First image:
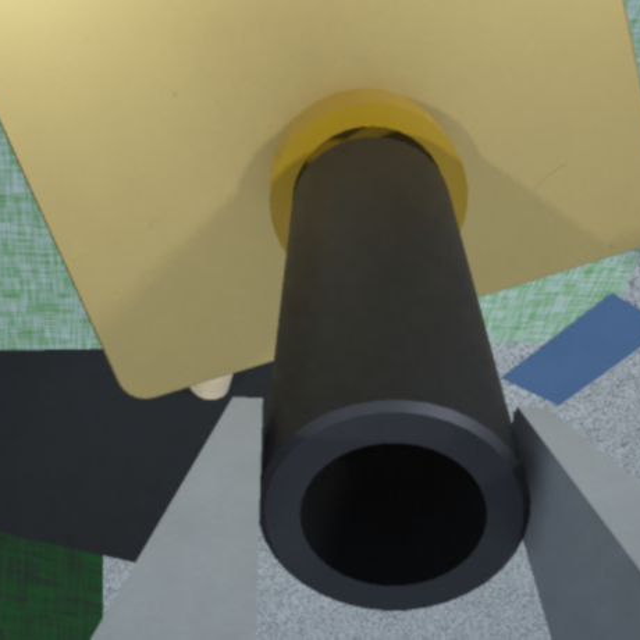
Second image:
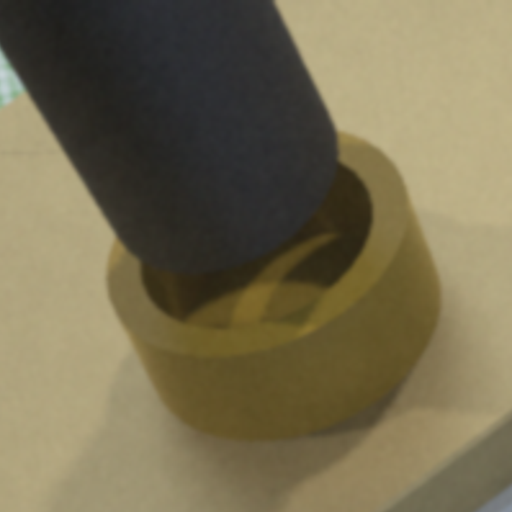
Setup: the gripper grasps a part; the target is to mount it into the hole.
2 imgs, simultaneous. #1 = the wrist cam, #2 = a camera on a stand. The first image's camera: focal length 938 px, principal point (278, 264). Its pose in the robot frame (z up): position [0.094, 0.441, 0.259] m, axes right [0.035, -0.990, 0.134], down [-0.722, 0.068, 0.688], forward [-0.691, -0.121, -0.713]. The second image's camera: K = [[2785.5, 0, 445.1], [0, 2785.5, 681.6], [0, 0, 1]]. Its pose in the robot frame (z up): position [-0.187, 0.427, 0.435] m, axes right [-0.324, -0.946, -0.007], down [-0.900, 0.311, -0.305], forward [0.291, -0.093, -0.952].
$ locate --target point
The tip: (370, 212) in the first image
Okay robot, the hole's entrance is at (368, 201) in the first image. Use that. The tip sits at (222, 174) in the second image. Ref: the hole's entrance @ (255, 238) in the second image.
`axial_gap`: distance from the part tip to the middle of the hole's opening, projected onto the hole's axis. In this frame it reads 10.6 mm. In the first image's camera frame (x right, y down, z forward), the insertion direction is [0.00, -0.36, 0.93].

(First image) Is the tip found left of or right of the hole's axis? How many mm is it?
Left, 0.2 mm

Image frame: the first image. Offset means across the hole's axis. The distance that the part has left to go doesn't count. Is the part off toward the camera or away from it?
toward

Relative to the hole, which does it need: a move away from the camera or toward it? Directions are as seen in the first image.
away

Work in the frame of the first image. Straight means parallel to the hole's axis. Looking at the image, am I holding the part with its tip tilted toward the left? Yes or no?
No

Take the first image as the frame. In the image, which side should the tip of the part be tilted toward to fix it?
Left

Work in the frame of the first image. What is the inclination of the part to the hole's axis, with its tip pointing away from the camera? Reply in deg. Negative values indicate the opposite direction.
-5
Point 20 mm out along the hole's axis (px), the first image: (378, 234)
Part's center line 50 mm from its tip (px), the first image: (380, 353)
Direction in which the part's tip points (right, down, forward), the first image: [0.06, -0.45, 0.89]
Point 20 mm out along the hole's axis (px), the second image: (203, 120)
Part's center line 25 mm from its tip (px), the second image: (146, 37)
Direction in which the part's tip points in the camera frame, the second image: [0.28, 0.48, 0.83]
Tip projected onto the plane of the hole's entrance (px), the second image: (249, 234)
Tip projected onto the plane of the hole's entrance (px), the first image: (365, 196)
